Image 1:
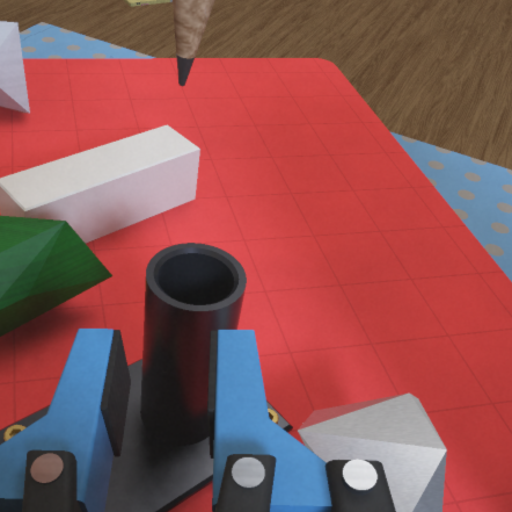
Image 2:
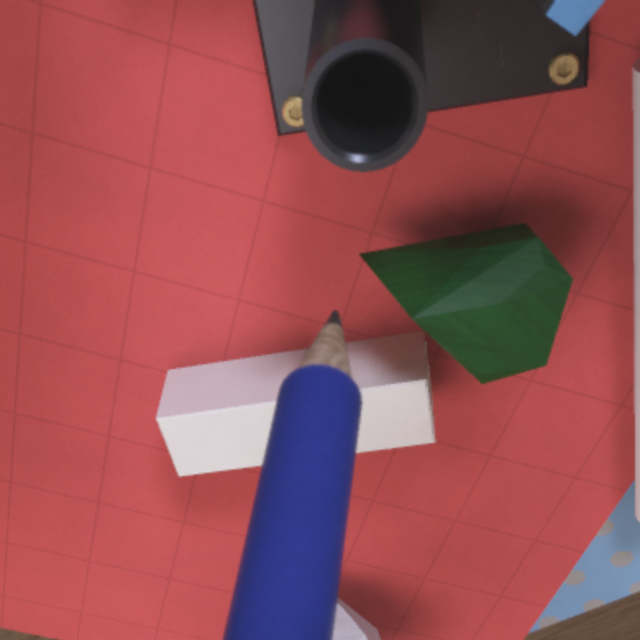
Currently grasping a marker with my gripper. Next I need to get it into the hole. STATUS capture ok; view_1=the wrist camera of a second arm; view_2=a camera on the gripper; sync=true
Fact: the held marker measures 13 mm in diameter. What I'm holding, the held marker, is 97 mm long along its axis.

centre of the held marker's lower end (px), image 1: (181, 84)
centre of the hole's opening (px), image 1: (196, 275)
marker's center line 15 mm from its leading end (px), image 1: (192, 7)
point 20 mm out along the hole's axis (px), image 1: (205, 200)
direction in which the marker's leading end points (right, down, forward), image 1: [-0.14, 0.72, 0.68]
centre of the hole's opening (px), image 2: (364, 108)
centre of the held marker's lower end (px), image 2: (335, 313)
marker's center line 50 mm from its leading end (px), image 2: (300, 510)
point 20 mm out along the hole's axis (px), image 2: (363, 156)
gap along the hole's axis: 34 mm
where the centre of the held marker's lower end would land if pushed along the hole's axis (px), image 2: (340, 218)
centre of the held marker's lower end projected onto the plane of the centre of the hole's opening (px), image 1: (172, 219)
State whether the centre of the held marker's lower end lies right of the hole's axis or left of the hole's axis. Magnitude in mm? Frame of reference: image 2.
left, 4 mm
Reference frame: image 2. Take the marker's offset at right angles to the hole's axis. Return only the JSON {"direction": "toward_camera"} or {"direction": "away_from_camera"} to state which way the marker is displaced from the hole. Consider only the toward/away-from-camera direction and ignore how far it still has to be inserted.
{"direction": "away_from_camera"}
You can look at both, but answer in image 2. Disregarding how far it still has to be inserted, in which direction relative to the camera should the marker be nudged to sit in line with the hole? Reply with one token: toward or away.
toward
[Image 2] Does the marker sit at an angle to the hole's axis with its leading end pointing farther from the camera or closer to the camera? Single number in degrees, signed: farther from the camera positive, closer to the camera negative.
0
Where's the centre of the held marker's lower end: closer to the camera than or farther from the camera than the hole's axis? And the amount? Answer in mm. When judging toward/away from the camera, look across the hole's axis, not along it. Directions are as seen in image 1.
farther, 19 mm
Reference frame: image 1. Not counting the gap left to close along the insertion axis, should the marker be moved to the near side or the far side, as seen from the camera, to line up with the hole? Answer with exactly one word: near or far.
near
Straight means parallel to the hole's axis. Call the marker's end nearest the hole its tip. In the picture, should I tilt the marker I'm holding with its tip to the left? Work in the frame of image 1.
No
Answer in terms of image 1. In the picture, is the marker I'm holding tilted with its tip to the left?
Yes
